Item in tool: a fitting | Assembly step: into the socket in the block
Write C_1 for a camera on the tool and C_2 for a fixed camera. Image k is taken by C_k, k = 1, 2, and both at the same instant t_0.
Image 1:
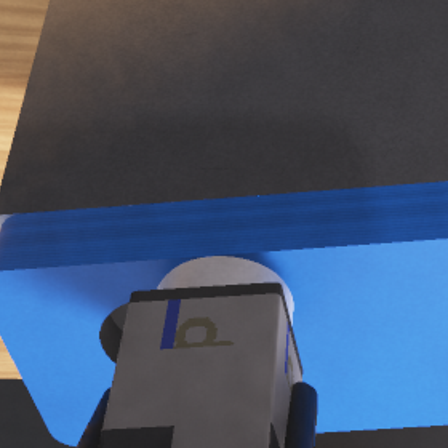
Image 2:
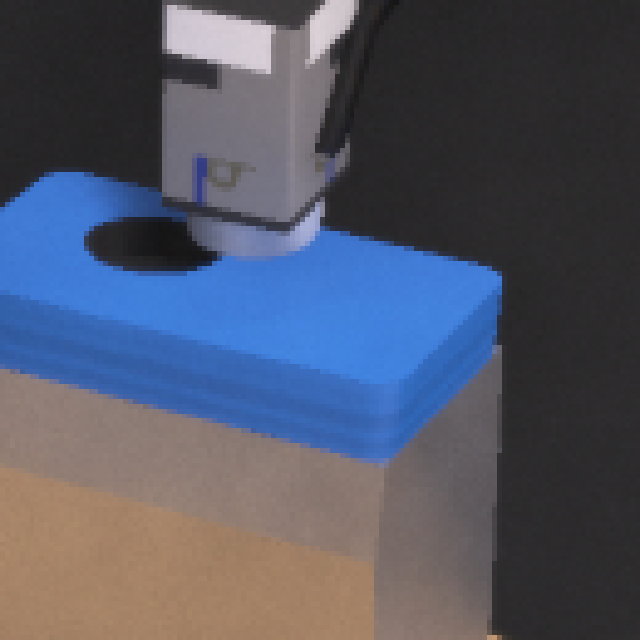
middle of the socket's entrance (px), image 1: [168, 342]
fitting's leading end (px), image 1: [225, 296]
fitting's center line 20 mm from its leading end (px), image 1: [209, 429]
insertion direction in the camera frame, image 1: [0.00, -0.60, 0.80]
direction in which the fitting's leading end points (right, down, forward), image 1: [0.00, -0.66, 0.75]
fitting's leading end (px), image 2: [253, 228]
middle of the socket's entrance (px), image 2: [153, 244]
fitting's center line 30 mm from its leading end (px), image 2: [261, 28]
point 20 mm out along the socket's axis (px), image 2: [162, 108]
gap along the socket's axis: 0.0010 m
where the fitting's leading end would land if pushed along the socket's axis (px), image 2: [252, 235]
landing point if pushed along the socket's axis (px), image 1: [226, 291]
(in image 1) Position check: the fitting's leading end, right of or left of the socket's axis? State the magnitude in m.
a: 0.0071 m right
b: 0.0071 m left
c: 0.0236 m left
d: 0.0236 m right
a
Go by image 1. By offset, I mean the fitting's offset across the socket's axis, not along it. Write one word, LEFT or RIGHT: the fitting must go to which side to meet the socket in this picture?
LEFT
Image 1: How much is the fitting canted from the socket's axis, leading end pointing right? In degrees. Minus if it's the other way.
-1
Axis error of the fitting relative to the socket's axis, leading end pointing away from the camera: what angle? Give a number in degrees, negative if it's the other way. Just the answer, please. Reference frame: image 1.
-4
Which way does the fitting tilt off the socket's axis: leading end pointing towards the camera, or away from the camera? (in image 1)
towards
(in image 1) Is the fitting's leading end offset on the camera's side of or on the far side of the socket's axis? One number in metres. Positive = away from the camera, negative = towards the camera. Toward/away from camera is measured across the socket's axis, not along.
-0.0132
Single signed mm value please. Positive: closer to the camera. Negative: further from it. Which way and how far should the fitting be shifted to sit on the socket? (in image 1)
-13.2
